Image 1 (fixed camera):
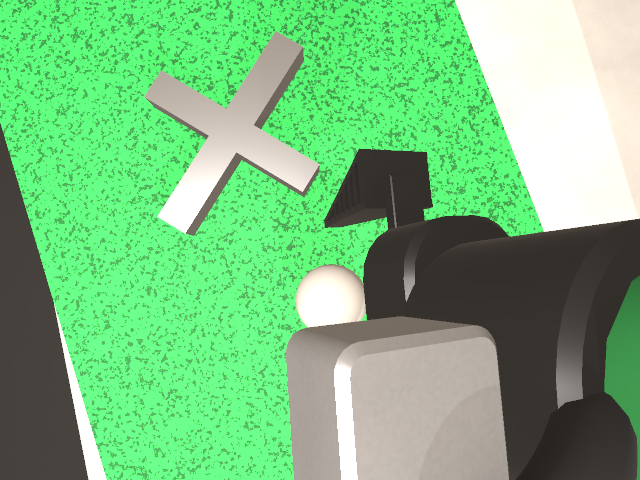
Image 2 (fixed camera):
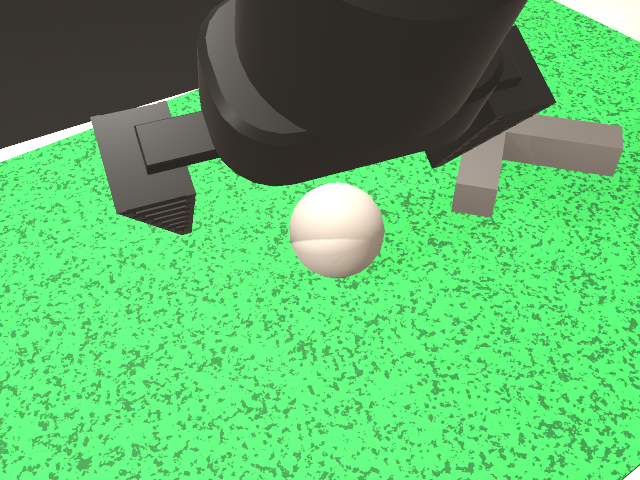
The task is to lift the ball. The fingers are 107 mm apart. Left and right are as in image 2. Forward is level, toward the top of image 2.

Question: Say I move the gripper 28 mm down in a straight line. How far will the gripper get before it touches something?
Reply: All the way
